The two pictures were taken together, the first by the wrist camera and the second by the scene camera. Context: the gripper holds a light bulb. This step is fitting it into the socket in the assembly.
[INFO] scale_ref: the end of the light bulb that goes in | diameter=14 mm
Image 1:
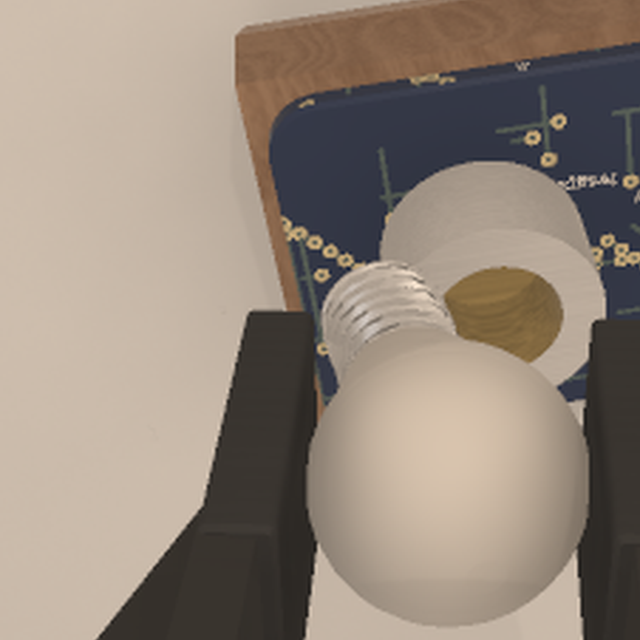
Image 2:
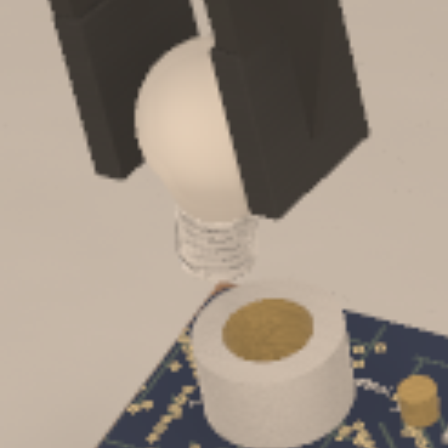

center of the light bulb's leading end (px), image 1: (380, 311)
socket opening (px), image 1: (498, 321)
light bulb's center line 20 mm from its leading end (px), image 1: (422, 417)
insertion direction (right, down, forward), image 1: [-0.11, -0.61, 0.79]
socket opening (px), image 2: (267, 329)
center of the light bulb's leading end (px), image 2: (217, 256)
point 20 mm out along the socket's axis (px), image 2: (252, 238)
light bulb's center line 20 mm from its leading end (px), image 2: (218, 167)
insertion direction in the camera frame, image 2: [0.14, 0.81, 0.57]
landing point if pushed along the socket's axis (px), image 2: (221, 280)
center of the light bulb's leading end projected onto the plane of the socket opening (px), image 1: (376, 282)

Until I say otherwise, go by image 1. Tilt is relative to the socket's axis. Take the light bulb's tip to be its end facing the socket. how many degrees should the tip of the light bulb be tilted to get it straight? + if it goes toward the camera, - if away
+2°

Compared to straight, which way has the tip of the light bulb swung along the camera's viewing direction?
Away from the camera

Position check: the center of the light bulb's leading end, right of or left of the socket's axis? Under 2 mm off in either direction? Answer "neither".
left

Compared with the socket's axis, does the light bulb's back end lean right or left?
right

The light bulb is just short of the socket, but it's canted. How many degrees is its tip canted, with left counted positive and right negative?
+9°

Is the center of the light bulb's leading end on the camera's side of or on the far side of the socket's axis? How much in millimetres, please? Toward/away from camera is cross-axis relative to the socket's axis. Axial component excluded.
8 mm to the camera's side

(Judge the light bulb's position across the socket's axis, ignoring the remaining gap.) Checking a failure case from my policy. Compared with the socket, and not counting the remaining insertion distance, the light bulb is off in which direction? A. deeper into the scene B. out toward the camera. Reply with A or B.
B
